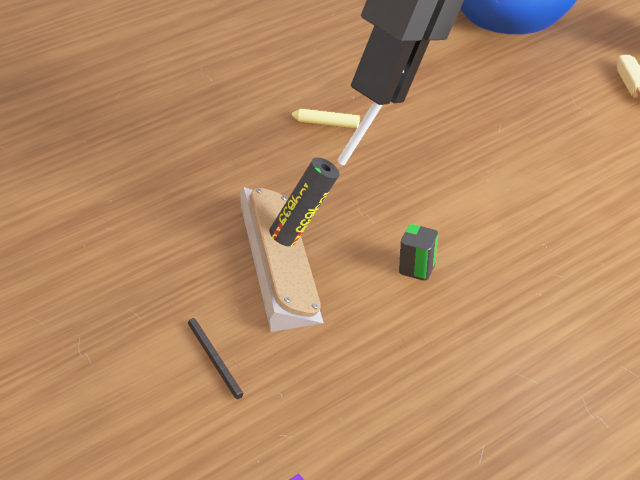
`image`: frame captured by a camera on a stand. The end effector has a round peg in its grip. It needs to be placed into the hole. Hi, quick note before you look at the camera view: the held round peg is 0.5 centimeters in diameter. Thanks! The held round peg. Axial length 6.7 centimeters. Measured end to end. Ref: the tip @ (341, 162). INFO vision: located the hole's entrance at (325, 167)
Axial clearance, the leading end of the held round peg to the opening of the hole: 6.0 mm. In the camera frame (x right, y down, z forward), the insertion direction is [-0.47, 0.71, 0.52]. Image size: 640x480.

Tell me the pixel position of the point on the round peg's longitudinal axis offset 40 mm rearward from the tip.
(375, 107)

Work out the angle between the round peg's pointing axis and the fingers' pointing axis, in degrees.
10°

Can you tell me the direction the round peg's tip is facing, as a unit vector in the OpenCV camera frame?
[-0.47, 0.72, 0.52]

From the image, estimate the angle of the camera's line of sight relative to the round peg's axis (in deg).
63°

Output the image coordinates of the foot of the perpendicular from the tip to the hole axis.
(330, 159)

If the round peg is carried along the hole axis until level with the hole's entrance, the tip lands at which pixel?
(336, 169)

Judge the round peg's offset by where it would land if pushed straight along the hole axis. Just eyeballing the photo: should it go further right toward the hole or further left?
It should go further left.

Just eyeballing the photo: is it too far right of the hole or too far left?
It's too far right.

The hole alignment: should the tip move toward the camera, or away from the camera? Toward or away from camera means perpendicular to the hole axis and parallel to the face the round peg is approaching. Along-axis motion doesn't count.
Toward
